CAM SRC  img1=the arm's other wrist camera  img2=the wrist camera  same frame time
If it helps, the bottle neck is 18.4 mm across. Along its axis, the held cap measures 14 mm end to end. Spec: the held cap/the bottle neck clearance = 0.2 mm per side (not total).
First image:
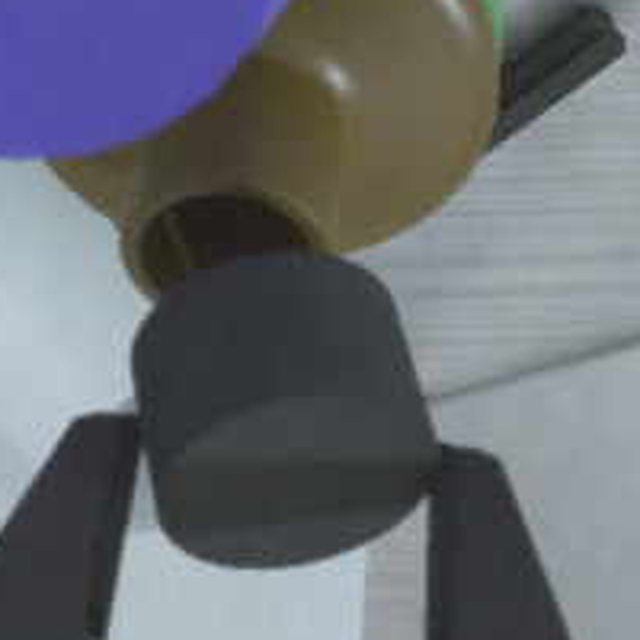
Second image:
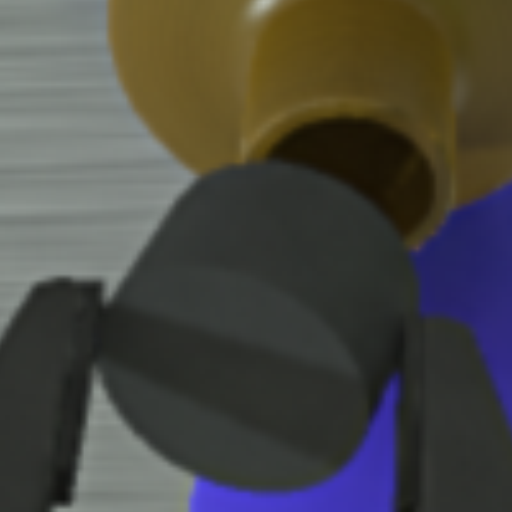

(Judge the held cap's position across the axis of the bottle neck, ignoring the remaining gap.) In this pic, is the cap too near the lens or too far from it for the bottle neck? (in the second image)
Too far
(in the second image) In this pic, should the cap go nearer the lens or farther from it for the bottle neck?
Nearer
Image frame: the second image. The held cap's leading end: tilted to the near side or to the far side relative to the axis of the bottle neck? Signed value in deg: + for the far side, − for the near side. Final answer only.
3
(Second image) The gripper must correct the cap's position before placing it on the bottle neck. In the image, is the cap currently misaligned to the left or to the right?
To the left
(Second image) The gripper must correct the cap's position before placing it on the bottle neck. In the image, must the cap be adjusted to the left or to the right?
To the right
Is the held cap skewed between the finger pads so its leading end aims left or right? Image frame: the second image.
right
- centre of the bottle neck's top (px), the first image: [226, 258]
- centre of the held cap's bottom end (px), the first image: [264, 340]
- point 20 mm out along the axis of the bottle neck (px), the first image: [199, 442]
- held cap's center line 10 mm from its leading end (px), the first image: [288, 439]
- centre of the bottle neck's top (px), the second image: [346, 187]
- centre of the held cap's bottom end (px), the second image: [290, 273]
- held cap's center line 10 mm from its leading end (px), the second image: [248, 349]
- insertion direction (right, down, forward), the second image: [0.03, -0.55, 0.83]
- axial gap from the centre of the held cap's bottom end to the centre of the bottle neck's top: 10.1 mm
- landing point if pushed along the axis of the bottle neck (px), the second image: [296, 194]
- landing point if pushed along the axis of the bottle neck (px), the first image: [275, 252]
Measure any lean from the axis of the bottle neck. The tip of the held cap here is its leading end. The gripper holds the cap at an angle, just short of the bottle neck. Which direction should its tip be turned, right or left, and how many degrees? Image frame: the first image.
Right, 16 degrees
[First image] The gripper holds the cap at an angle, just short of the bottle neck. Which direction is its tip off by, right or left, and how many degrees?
Left, 16 degrees
